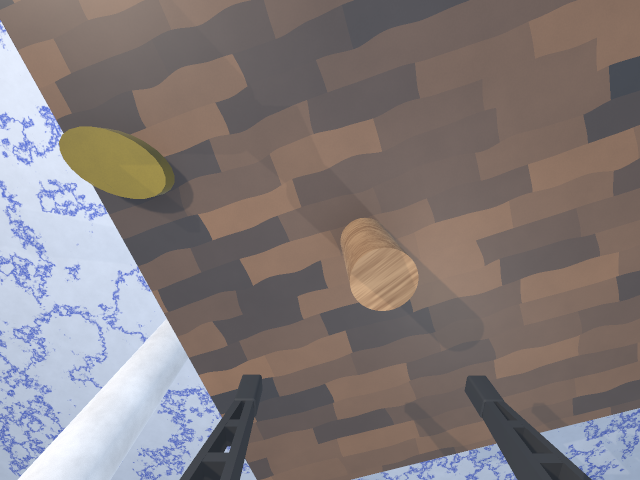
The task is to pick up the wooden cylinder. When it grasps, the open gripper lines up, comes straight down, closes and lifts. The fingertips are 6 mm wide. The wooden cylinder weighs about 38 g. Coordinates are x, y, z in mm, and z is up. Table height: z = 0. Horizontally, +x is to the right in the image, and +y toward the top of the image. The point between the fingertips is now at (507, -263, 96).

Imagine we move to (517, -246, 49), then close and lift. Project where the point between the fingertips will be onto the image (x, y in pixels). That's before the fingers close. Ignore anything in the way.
(370, 298)

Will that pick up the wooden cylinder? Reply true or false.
false

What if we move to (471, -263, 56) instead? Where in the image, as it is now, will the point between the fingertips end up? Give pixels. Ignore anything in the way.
(291, 331)

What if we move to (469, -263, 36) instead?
(291, 312)

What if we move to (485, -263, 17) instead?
(316, 298)

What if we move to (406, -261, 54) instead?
(181, 324)

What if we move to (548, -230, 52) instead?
(427, 273)

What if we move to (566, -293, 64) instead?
(454, 382)

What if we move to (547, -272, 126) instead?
(484, 462)

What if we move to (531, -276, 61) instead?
(395, 354)
